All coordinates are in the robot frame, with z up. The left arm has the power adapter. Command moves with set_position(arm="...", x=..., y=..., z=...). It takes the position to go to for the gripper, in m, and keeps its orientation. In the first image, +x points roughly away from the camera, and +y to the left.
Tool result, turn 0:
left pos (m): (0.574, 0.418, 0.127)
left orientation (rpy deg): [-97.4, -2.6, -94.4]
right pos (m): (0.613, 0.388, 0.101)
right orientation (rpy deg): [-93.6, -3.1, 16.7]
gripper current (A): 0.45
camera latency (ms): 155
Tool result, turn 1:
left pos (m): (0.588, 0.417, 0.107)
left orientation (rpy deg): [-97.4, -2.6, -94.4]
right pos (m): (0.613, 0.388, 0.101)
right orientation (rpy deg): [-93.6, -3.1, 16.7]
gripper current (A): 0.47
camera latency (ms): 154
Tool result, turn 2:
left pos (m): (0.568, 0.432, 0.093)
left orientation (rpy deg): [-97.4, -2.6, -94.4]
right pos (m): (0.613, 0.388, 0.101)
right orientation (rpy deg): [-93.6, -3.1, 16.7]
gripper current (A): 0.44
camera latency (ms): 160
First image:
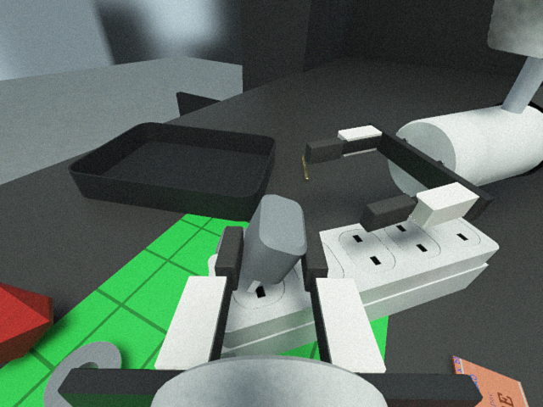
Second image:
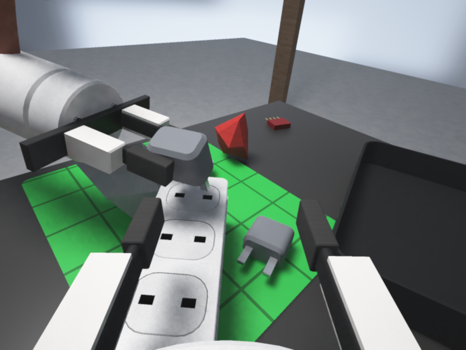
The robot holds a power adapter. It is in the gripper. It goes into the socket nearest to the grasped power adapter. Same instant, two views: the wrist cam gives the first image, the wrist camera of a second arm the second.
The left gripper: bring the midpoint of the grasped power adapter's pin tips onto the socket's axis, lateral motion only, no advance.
set_position(arm="left", x=0.570, y=0.430, z=0.093)
